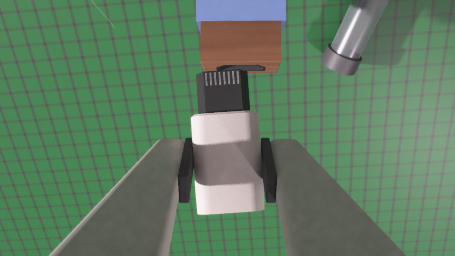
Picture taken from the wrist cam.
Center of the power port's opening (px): (240, 68)
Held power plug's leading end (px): (221, 72)
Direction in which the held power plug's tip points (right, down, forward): [-0.07, -0.99, 0.08]
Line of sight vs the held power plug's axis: 79 deg
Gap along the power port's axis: 8.2 mm
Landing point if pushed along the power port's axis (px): (221, 44)
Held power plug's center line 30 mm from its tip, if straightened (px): (221, 180)
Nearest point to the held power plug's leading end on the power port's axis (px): (240, 91)
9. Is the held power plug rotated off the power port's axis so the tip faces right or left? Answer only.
Left
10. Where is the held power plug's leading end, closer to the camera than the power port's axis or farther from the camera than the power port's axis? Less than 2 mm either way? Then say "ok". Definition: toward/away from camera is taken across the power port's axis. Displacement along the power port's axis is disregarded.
Closer
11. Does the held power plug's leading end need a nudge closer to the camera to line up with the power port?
No
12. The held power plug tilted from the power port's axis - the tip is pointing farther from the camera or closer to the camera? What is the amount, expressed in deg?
0 deg
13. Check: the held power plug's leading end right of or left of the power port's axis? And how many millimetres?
Left, 6.0 mm
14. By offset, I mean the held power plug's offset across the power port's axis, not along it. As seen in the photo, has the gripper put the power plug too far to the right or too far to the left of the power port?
It has put it too far to the left.
